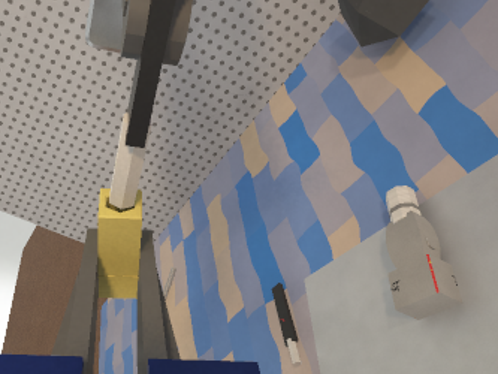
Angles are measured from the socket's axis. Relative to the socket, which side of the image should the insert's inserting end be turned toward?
Right
